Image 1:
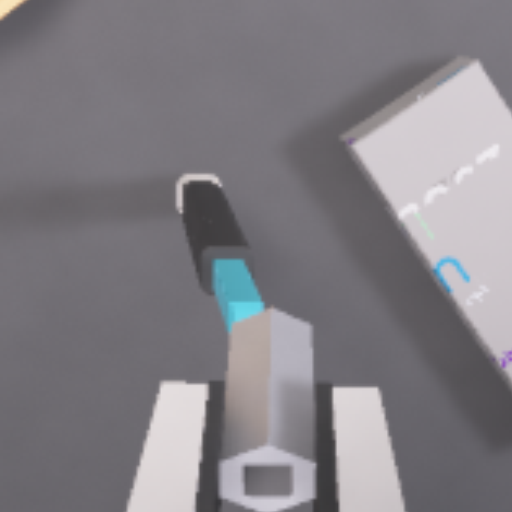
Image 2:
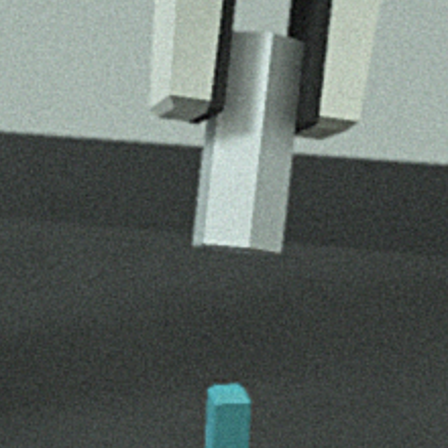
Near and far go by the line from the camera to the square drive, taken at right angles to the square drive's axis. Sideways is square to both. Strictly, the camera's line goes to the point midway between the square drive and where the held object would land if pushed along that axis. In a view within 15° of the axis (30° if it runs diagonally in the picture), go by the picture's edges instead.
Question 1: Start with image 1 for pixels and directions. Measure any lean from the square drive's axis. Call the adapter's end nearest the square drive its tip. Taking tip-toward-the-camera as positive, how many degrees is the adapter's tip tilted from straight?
15 degrees
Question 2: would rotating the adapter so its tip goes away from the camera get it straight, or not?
yes
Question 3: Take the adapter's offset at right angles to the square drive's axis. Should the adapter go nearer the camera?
No
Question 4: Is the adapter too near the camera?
Yes
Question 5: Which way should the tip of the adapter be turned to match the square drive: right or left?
Left
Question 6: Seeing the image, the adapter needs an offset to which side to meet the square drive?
The left
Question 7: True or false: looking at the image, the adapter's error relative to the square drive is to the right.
True
